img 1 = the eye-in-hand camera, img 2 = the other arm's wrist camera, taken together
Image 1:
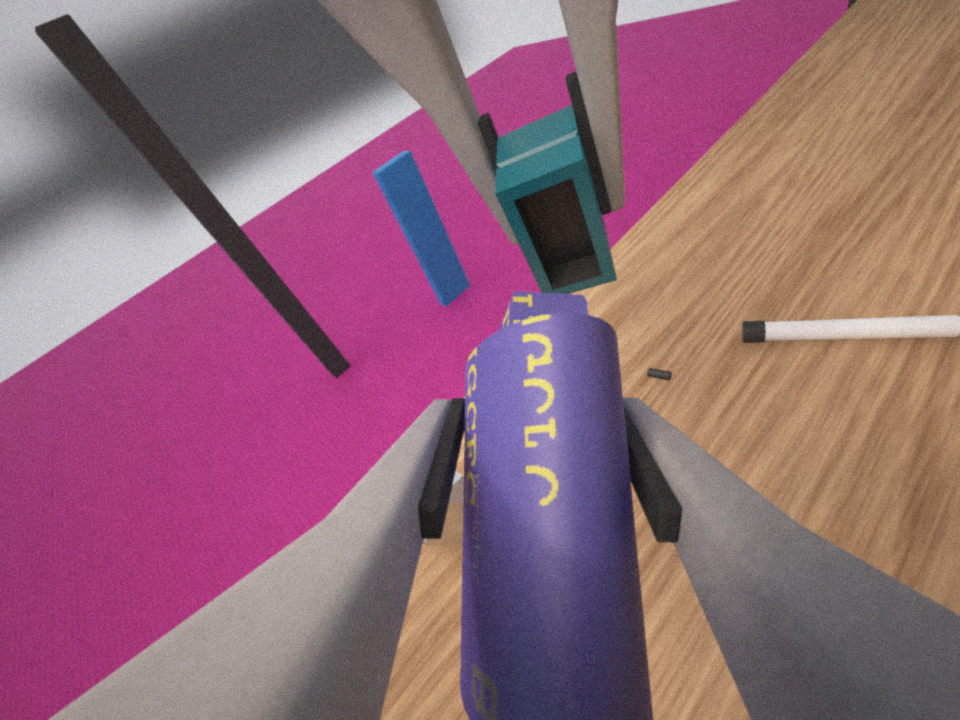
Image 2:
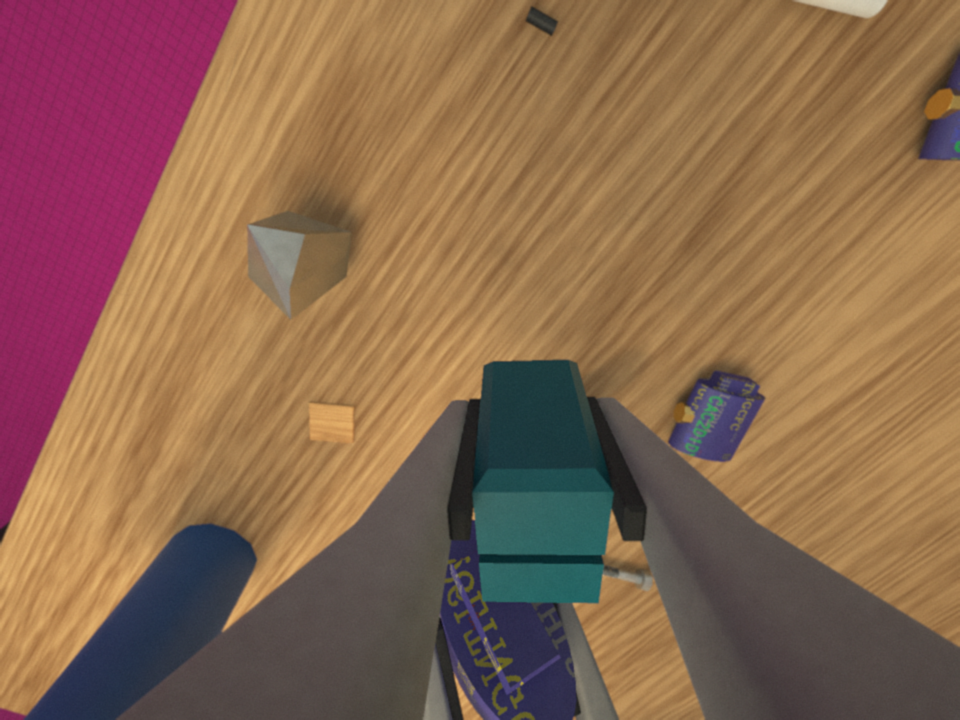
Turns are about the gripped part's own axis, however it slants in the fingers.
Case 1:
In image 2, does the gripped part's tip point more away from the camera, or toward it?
Toward

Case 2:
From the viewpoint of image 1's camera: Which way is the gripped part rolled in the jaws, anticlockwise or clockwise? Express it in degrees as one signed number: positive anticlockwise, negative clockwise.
-10

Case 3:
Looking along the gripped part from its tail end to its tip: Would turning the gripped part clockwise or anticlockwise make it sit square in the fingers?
Anticlockwise
